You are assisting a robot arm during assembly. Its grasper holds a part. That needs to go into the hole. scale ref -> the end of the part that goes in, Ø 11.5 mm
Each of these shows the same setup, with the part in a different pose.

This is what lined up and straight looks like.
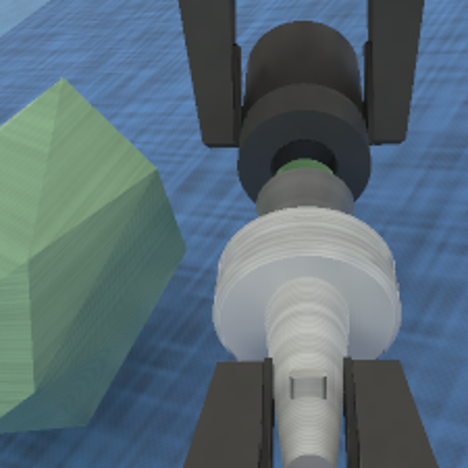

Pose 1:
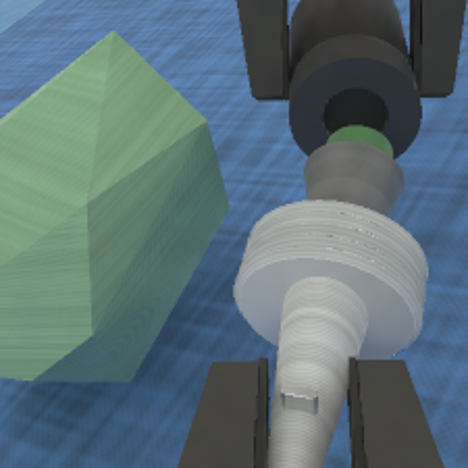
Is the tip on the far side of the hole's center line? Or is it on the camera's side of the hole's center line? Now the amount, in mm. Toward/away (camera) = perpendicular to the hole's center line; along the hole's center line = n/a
1.7 mm to the camera's side
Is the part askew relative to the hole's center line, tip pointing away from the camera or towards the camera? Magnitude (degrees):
10° towards
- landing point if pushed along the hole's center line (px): (355, 109)
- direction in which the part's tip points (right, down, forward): [0.21, -0.69, 0.69]

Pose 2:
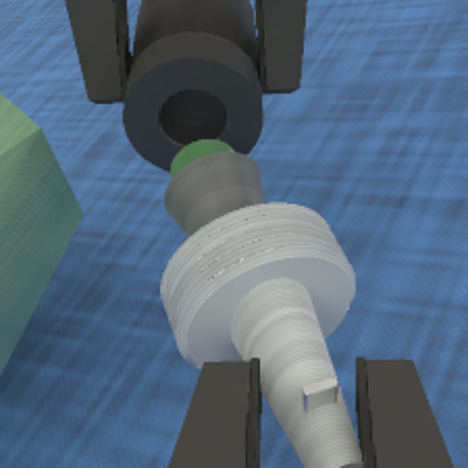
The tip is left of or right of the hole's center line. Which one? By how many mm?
1.6 mm right
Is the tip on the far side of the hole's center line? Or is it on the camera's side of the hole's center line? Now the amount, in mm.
3.6 mm to the far side
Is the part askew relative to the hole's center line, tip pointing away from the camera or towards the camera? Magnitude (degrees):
6° towards
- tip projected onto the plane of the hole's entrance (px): (202, 137)
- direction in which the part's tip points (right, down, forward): [-0.35, -0.64, 0.69]

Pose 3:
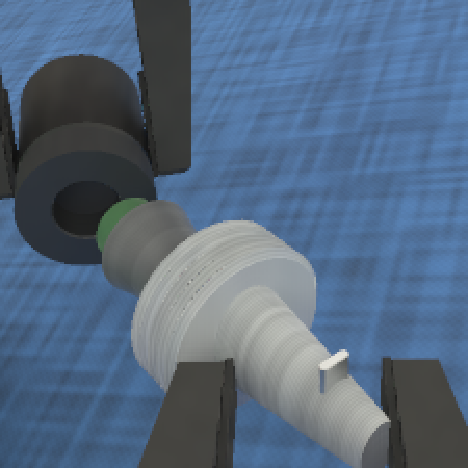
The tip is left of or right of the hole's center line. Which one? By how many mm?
6.2 mm right
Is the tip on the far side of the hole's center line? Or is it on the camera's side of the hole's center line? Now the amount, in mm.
0.6 mm to the camera's side
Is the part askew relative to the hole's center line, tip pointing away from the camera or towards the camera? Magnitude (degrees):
3° away
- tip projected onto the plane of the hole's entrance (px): (123, 204)
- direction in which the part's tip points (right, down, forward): [-0.63, -0.40, 0.67]

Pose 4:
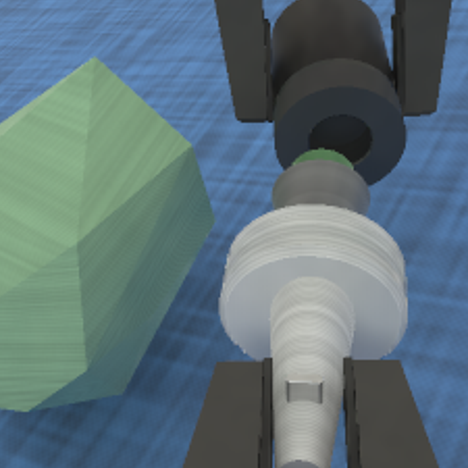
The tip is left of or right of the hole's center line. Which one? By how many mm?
3.9 mm left
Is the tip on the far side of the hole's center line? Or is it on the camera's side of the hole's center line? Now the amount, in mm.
0.9 mm to the camera's side
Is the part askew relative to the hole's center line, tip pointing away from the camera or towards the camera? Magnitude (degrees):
1° away
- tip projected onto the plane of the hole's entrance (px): (318, 140)
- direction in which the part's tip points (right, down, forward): [0.08, -0.59, 0.80]
